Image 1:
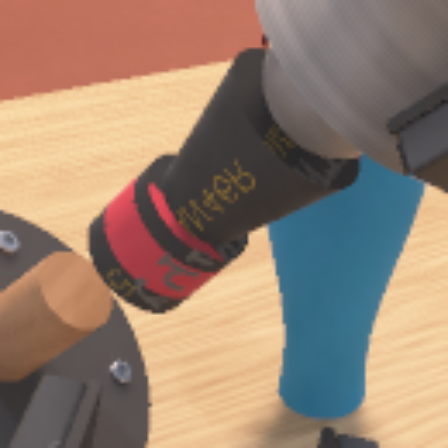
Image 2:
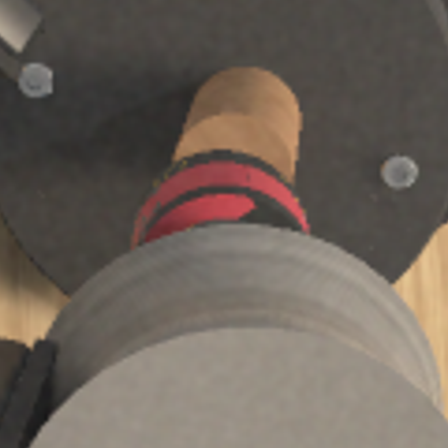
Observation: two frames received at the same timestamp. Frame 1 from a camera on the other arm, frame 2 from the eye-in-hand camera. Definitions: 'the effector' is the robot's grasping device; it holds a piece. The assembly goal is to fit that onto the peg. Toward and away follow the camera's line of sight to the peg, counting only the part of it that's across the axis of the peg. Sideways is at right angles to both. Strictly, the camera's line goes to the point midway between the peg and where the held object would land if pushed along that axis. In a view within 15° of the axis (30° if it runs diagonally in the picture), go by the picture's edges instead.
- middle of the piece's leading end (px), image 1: (137, 261)
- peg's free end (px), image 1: (76, 289)
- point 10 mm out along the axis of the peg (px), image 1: (113, 263)
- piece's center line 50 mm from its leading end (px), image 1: (360, 62)
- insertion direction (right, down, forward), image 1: [-0.69, 0.41, 0.60]
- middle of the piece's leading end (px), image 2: (220, 231)
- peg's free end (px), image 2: (233, 172)
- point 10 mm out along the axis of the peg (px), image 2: (226, 198)
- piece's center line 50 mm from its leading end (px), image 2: (236, 425)
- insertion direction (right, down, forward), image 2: [0.00, -0.32, 0.95]
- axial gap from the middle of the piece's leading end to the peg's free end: 11.8 mm
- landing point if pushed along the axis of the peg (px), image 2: (228, 198)
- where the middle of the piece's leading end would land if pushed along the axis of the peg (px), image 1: (93, 293)
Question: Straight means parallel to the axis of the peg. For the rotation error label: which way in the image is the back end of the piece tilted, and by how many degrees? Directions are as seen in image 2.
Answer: Right, 6°
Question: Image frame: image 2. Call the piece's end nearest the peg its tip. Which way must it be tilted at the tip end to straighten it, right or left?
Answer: right
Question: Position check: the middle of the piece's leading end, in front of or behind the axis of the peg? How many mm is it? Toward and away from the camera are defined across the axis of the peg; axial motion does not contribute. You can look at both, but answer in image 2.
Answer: behind, 3.2 mm
